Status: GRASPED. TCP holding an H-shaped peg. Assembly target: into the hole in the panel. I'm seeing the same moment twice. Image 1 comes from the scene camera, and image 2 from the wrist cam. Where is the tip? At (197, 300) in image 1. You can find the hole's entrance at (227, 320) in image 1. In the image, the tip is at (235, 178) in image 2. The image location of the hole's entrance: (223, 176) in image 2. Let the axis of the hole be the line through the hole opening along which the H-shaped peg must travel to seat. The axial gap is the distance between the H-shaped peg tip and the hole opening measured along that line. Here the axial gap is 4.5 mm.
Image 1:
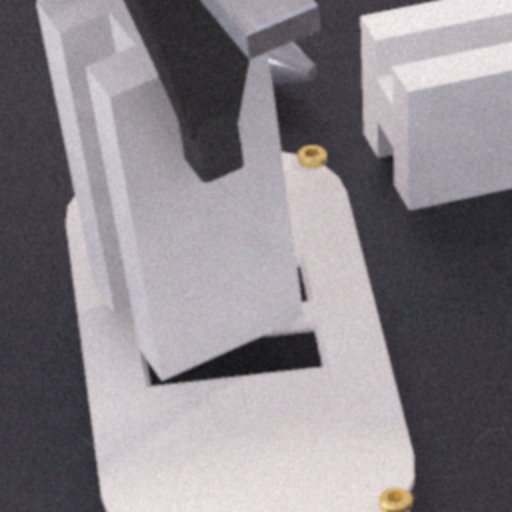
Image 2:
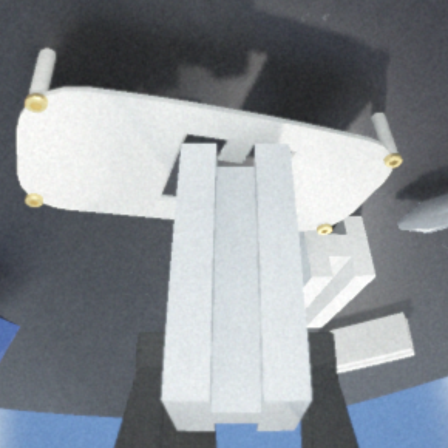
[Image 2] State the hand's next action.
Swing the H-shaped peg's back end 4.8 degrees right and 6.9 degrees away from the camera, pivoting on its tip. Turn it 19.7 degrees clockwise, as seen from its back end. Shift the H-shaped peg 4 mm left and 4 mm away from the camera. Then slide it straight in.
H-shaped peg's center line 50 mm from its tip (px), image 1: (165, 113)
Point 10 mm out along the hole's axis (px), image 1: (224, 280)
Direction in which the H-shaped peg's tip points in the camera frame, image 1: [0.08, 0.69, 0.72]
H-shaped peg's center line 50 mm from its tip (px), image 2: (236, 327)
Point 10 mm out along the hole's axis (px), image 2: (226, 202)
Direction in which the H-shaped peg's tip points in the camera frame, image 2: [0.00, -0.83, 0.56]
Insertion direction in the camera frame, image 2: [-0.09, -0.89, 0.46]
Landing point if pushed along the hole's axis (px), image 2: (234, 167)
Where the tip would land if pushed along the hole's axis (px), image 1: (198, 318)
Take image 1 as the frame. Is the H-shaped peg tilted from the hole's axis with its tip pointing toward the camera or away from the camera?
Away
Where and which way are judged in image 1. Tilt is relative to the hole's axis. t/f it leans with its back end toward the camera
true
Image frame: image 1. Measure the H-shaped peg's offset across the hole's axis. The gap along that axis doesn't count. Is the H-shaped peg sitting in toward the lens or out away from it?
out
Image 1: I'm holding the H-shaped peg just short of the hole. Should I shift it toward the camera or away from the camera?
I should shift it toward the camera.
